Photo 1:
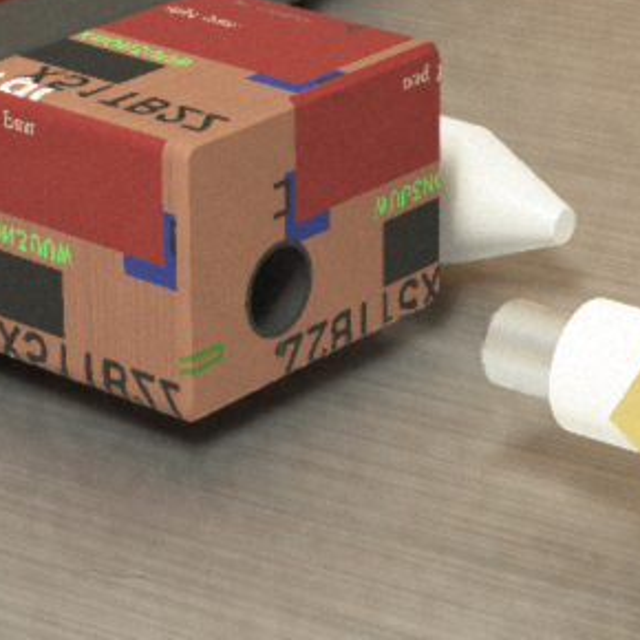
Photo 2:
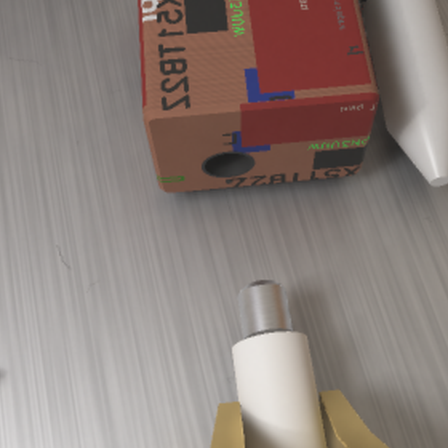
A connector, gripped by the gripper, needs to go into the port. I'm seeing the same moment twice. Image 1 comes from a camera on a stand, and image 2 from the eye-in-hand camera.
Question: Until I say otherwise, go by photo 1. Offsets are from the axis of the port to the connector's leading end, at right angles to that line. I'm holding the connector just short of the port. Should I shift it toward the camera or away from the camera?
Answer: I should shift it toward the camera.

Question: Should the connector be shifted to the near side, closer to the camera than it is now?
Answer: Yes

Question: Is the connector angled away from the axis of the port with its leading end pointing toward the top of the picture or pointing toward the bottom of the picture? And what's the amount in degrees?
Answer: down, 1°
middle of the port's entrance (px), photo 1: [279, 289]
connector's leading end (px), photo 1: [497, 338]
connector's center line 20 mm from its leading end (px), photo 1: [627, 376]
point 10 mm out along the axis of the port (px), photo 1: [335, 307]
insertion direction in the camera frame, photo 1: [-0.78, -0.19, 0.60]
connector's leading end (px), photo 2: [260, 286]
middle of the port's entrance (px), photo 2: [228, 164]
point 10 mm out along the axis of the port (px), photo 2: [231, 199]
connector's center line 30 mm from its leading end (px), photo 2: [280, 415]
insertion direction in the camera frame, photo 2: [-0.12, -0.87, 0.48]
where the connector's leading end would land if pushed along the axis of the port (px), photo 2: [246, 162]
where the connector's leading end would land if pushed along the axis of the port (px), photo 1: [301, 275]

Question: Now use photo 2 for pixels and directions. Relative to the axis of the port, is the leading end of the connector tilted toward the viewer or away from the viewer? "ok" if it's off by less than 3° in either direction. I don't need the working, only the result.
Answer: ok

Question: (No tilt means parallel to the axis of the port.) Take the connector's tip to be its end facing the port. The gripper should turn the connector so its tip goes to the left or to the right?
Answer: So the tip goes to the right.

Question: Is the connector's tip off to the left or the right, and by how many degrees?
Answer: The left, 2°
